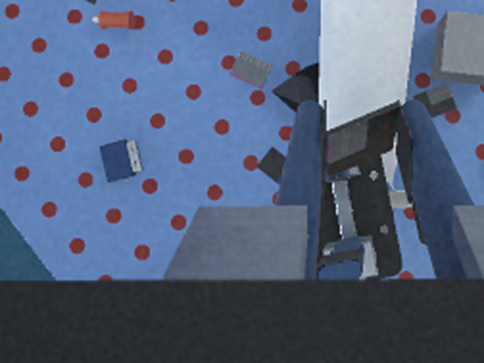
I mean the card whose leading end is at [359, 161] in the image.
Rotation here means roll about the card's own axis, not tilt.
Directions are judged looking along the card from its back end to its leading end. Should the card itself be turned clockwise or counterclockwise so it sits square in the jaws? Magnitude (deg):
25° clockwise
